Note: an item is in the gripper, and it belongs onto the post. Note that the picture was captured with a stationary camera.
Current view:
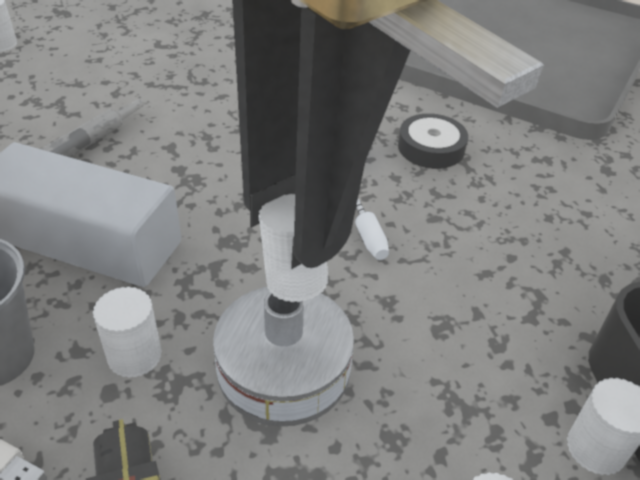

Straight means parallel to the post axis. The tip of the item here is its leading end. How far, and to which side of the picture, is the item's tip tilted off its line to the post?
4° to the right

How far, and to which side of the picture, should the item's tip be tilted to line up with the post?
4° to the left

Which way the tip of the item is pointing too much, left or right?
It points too much to the right.

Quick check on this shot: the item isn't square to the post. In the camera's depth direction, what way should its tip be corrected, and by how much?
Away from the camera, 7°

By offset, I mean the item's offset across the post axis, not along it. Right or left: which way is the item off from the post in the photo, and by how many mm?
Right, 4.5 mm

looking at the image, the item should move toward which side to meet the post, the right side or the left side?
the left side
